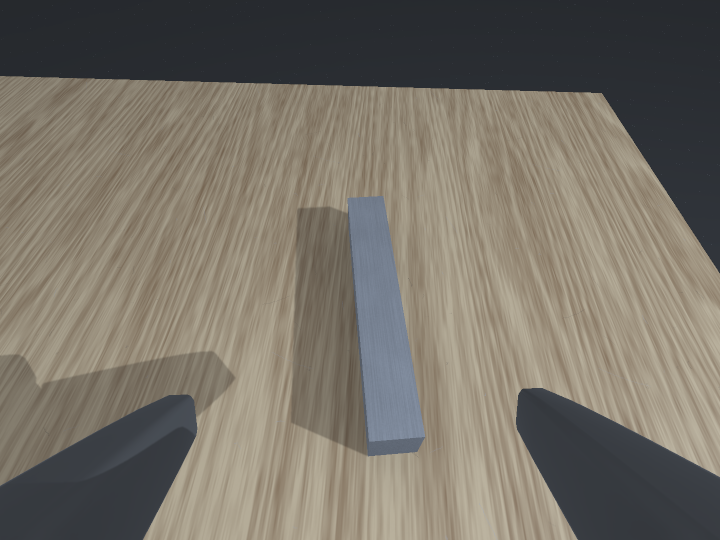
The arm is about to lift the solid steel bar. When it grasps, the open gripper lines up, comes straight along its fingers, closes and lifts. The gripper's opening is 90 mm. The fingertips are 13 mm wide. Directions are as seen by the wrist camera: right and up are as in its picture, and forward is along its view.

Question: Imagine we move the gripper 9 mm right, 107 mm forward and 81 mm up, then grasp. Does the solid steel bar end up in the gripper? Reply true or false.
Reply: false
